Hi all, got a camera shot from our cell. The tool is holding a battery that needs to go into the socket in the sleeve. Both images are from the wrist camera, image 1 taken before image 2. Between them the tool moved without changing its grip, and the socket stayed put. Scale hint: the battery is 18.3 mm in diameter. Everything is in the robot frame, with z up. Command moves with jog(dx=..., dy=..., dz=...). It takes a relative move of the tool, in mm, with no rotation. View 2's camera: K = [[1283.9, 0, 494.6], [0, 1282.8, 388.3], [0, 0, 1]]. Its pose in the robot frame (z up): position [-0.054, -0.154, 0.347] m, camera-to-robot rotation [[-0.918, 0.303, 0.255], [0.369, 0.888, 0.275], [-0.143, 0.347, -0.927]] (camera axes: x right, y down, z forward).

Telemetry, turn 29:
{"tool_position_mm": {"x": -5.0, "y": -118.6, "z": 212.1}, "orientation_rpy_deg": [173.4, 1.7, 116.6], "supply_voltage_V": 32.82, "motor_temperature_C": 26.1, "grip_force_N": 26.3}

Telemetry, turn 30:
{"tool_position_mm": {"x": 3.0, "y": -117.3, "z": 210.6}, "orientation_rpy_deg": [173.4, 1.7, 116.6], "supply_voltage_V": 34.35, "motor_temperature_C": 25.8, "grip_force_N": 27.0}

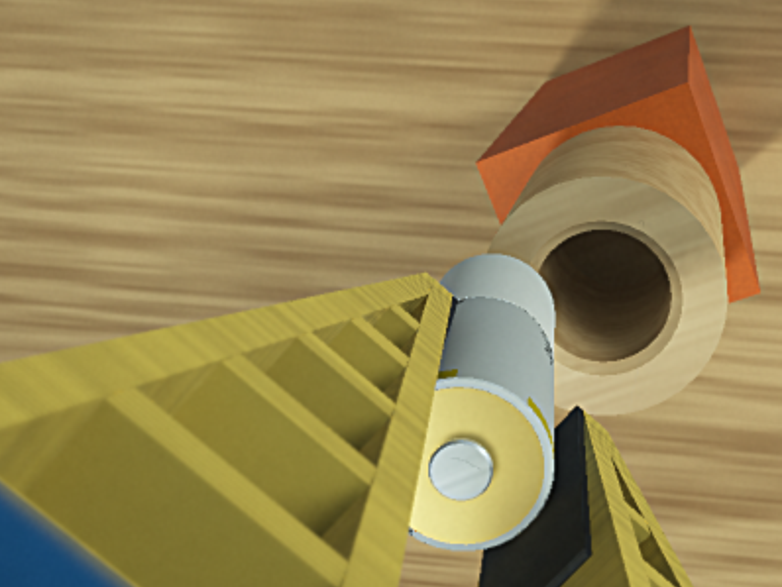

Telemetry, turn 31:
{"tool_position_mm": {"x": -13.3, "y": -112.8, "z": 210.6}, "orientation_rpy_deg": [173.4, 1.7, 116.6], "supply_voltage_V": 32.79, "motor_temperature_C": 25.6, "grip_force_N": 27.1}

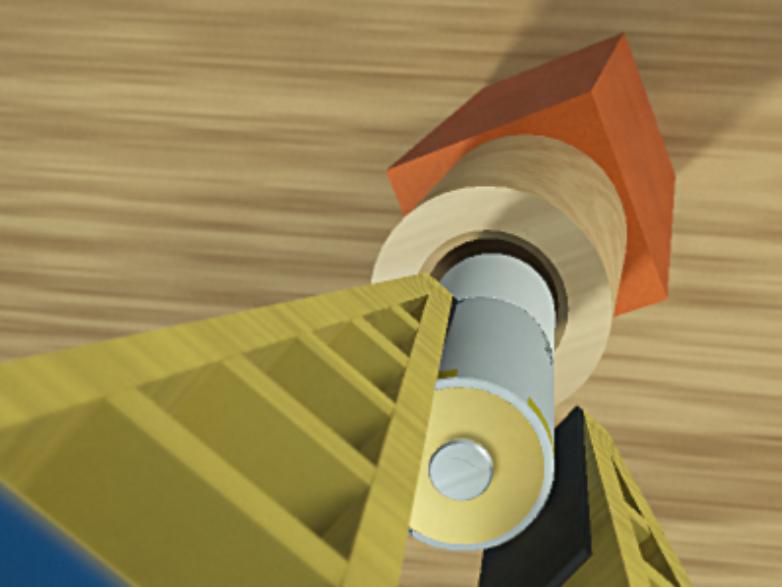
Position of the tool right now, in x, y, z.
{"x": -13.3, "y": -112.8, "z": 210.6}

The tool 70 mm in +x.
jog(dx=70.0, dy=0.0, dz=0.0)

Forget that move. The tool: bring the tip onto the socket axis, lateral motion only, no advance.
jog(dx=1.3, dy=0.0, dz=0.0)
